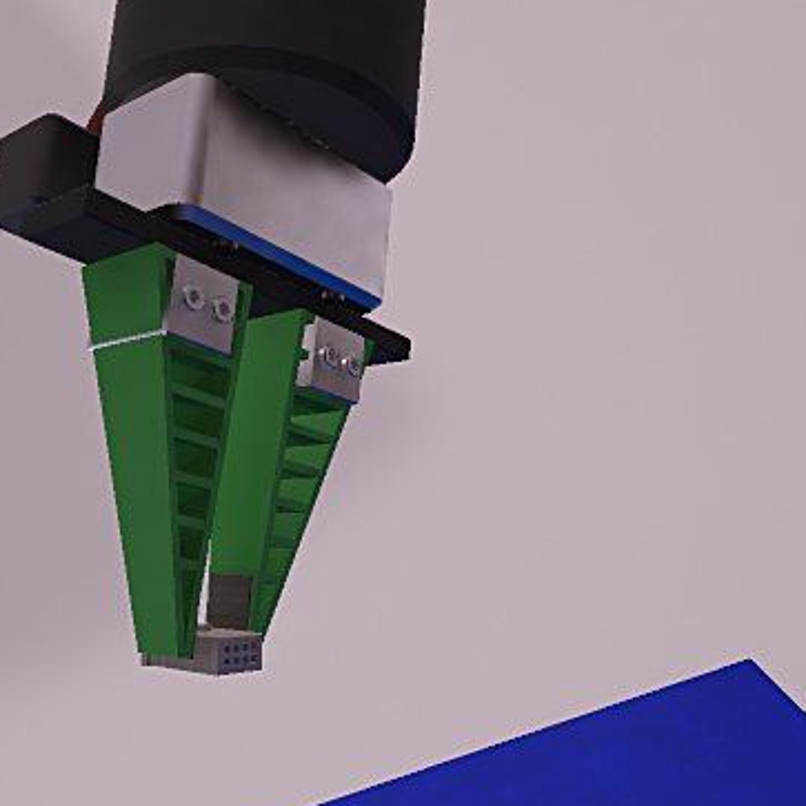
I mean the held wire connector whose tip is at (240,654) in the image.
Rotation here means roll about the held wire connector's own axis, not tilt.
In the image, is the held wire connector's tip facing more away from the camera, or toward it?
Toward

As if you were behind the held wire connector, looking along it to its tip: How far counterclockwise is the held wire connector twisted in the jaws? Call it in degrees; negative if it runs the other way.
-8
